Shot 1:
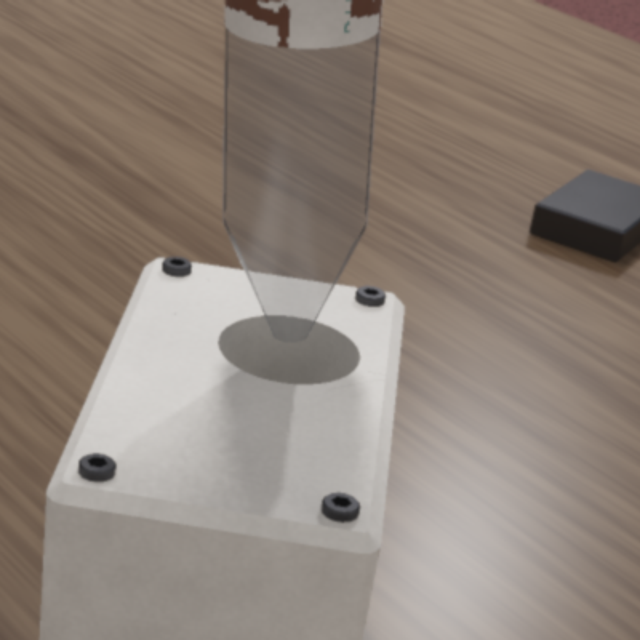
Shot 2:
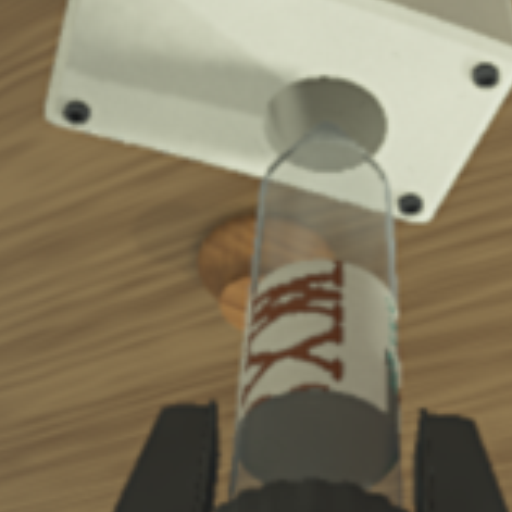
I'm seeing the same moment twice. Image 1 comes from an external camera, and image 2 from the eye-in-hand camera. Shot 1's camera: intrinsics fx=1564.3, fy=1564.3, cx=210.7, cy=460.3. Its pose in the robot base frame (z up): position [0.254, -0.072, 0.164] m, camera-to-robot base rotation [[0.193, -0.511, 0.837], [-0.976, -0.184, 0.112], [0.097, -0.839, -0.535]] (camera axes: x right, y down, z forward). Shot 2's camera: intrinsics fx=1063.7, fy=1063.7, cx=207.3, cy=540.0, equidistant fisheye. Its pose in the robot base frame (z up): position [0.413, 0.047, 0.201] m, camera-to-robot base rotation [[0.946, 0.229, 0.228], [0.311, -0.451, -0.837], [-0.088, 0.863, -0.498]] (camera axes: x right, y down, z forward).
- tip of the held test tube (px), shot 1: (290, 334)
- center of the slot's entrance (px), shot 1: (289, 348)
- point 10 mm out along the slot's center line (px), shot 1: (298, 286)
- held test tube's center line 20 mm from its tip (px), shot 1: (295, 205)
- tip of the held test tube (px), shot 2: (327, 133)
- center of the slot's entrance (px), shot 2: (325, 126)
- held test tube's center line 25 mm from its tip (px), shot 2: (325, 225)
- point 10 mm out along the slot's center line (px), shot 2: (324, 163)
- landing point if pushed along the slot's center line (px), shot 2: (327, 126)
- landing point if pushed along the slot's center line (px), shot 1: (288, 347)
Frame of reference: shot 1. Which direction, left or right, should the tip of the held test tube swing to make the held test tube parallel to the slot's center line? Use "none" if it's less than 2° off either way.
left
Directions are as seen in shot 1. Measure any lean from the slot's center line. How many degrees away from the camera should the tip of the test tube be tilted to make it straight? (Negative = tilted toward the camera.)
-2°
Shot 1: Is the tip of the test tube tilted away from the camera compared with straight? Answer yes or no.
yes
